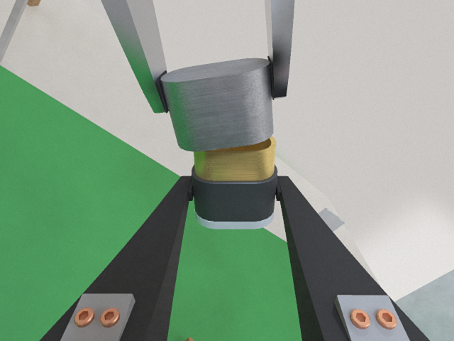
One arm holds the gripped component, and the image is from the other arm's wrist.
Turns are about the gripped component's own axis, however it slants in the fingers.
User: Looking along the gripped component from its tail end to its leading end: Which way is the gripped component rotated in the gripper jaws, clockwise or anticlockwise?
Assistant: Anticlockwise
